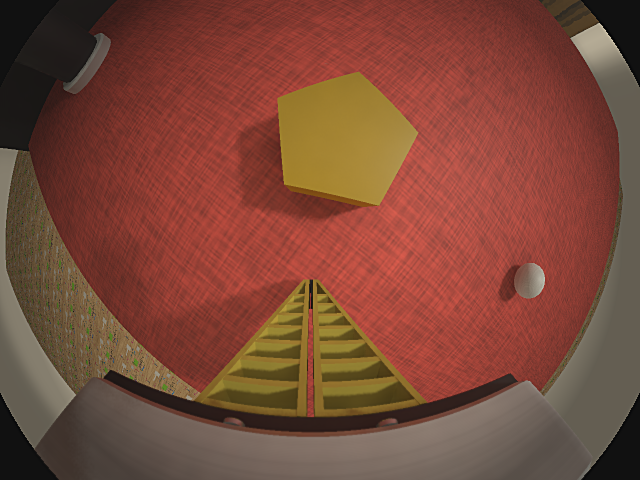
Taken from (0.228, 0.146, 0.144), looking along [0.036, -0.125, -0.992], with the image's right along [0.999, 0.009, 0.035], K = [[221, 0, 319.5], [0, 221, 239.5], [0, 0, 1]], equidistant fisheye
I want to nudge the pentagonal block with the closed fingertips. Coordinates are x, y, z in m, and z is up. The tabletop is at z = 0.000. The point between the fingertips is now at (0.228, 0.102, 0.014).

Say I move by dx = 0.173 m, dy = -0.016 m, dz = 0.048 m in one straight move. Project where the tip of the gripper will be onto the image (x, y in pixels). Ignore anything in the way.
(547, 307)

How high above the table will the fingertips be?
0.062 m

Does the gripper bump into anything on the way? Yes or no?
No

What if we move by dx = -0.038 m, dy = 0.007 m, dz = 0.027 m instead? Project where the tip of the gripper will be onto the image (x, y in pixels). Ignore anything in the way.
(236, 286)

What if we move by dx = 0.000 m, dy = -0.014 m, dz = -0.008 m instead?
(311, 300)
